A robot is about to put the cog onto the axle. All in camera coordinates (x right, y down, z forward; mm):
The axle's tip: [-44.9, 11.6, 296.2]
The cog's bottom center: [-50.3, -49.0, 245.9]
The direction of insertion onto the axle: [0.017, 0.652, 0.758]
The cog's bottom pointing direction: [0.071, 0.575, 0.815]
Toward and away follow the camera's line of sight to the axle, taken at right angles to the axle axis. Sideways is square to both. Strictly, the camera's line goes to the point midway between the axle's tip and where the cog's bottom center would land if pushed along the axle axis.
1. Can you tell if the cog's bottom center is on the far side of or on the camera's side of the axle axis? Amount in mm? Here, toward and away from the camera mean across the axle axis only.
Far side, 14 mm
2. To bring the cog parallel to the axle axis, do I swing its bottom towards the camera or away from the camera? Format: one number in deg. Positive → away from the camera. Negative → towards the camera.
-4
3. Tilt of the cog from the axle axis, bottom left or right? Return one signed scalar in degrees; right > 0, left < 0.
4
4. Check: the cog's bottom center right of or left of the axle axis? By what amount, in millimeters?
0 mm
